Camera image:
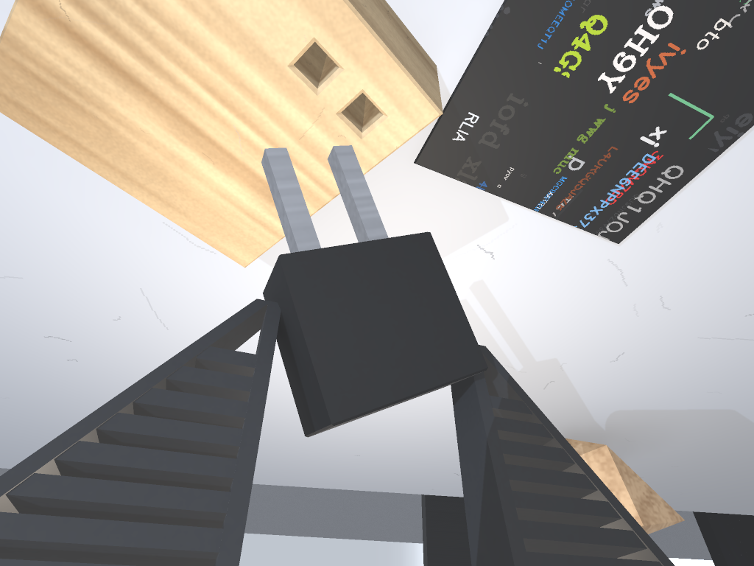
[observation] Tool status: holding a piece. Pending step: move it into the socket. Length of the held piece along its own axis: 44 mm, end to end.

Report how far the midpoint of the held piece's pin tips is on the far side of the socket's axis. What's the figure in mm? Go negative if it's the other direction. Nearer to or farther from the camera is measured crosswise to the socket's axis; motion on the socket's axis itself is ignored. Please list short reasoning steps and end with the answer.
Tip at (307, 153), socket at (339, 92)
Gap along the axis ≈ 14.9 mm
Pushed straight in, it lands at (318, 111)
Its miss has a component of 24.4 px farther from the camera
Scale that way ≈ 5.0 px/mm
Offset = 24.4 / 5.0 = 4.9 mm
Answer: 4.9
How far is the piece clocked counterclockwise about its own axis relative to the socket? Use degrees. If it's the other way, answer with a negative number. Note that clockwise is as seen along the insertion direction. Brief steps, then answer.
Across its tip, its midline runs from (263, 155) to (348, 151)
Matched to the socket, that would run from (272, 140) to (337, 164)
So it's rolled about 28° counterclockwise
Answer: 28
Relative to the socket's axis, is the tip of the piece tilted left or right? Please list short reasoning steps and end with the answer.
Tip at (307, 153)
30 mm back along its center line: (366, 315)
If it were straight, that would be at (275, 283)
The difference has a component of 100.5 px right
At about 7.2 px/mm, that's 100.5 / 7.2 = 14.0 mm
Its rear end leans asin(14.0 / 30) = 28° that way, so its tip points left
Answer: Left
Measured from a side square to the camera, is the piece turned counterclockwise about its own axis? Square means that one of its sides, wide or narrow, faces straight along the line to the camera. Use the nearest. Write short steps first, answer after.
Across its tip, its midline runs from (263, 155) to (348, 151)
Square to the camera, that would run from (264, 168) to (350, 138)
So it's rolled about 27° clockwise
Answer: No
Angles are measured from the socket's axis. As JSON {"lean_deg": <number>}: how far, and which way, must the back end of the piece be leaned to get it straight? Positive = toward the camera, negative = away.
{"lean_deg": 18}
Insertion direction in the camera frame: [0.03, -0.74, 0.67]
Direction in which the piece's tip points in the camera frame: [-0.34, -0.90, 0.27]
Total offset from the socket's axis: 5.8 mm
